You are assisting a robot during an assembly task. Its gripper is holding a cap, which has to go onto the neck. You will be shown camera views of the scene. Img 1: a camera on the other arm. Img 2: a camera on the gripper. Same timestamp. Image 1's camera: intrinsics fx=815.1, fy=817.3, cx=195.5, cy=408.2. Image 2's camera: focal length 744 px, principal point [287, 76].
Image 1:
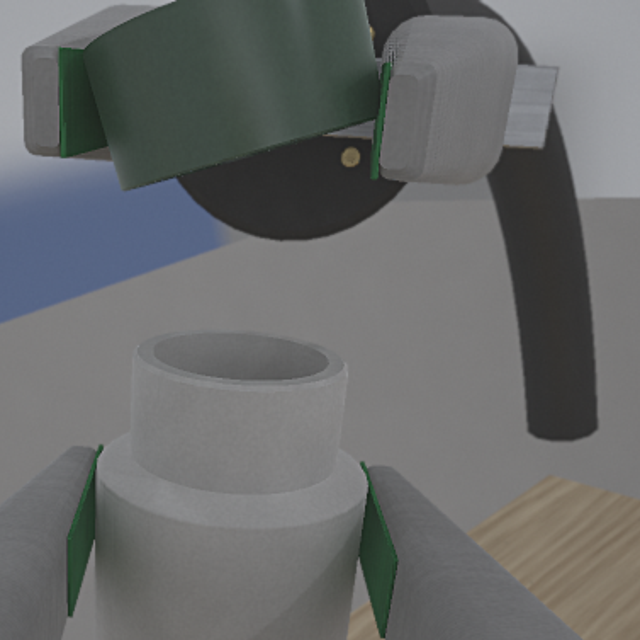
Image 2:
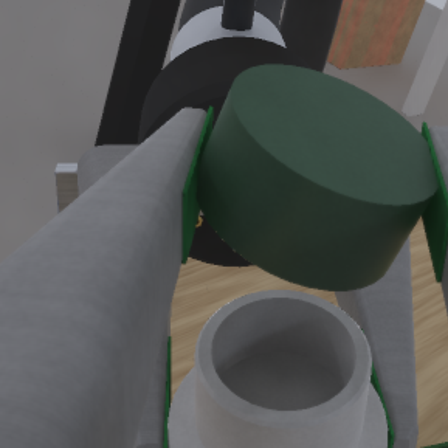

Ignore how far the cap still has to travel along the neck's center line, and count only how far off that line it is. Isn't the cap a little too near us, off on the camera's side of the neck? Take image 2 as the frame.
No

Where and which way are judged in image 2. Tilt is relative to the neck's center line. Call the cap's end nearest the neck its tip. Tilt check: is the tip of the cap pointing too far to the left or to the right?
left
